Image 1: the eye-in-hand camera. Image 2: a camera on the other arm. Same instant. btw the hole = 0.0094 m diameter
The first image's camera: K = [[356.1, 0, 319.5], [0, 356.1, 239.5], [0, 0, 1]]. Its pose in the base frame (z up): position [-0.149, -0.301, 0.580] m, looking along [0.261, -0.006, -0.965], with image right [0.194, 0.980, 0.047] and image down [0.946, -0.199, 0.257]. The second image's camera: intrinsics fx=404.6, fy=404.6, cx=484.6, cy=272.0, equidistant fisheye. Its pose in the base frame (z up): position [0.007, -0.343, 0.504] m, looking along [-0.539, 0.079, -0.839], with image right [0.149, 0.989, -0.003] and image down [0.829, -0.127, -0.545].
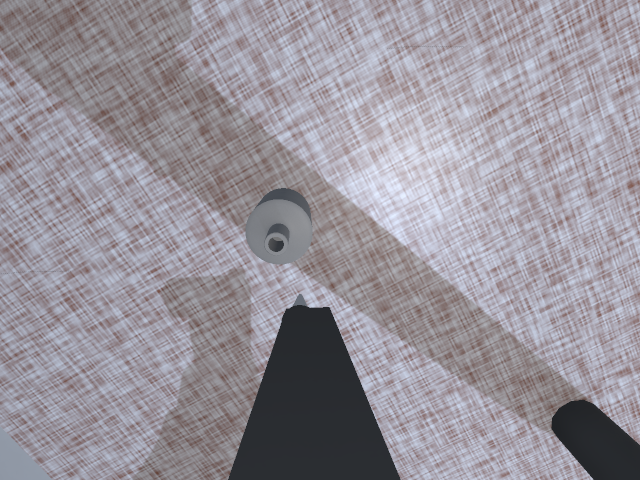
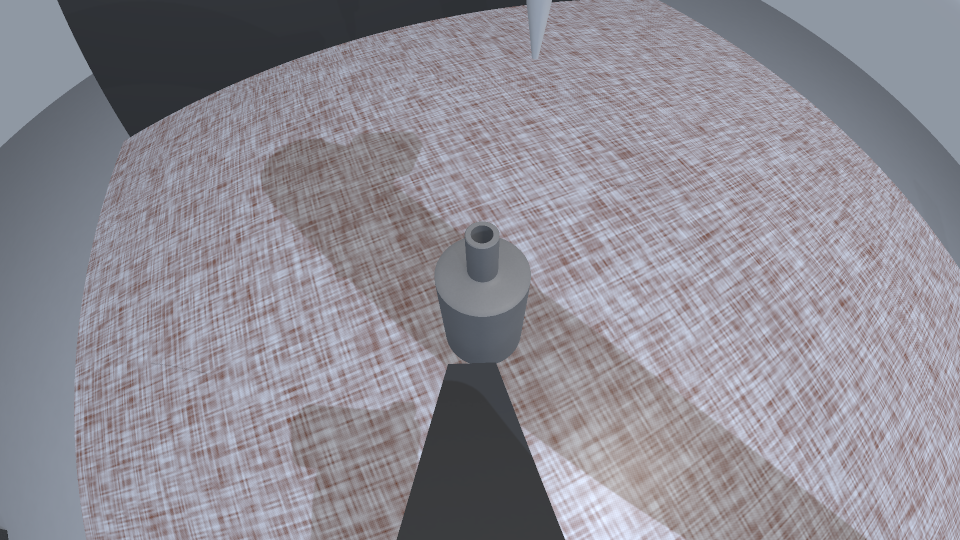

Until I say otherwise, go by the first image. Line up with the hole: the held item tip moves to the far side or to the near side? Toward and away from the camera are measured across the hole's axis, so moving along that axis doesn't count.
Far side

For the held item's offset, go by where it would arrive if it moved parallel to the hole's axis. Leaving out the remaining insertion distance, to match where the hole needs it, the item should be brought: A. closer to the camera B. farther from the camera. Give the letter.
B

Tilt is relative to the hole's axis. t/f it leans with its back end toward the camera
true

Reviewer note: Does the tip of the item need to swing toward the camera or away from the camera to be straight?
The tip needs to swing 5.2° toward the camera.

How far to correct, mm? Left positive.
14.7 mm

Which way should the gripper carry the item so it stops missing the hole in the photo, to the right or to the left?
It should carry it to the left.

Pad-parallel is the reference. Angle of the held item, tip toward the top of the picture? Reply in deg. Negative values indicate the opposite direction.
-5.2
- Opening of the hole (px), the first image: [276, 244]
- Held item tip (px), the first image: [300, 296]
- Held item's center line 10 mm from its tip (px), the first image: [300, 305]
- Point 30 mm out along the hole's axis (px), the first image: [271, 259]
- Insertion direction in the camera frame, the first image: [-0.05, -0.26, 0.97]
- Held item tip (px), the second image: [535, 58]
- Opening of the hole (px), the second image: [482, 234]
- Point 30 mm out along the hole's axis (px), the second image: [481, 181]
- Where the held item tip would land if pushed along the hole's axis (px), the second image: [518, 233]
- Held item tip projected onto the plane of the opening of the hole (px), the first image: [301, 242]
